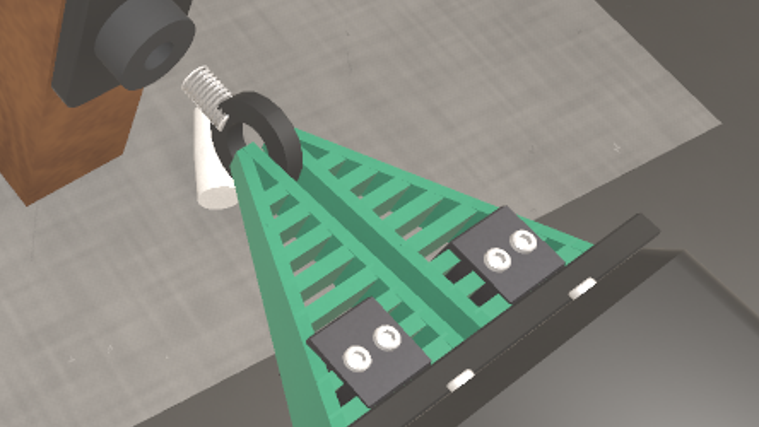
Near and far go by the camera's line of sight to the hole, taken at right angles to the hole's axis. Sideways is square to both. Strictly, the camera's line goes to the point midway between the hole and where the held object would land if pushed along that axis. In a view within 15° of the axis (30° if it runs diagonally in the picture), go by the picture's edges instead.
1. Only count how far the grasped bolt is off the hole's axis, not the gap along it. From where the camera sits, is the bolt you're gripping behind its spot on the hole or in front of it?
Behind
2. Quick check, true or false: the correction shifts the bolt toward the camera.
True
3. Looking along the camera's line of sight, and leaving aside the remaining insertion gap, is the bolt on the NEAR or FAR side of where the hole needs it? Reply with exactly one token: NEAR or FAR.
FAR
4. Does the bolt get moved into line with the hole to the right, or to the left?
left
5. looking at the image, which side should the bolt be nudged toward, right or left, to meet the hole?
left
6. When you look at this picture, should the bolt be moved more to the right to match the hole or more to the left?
left
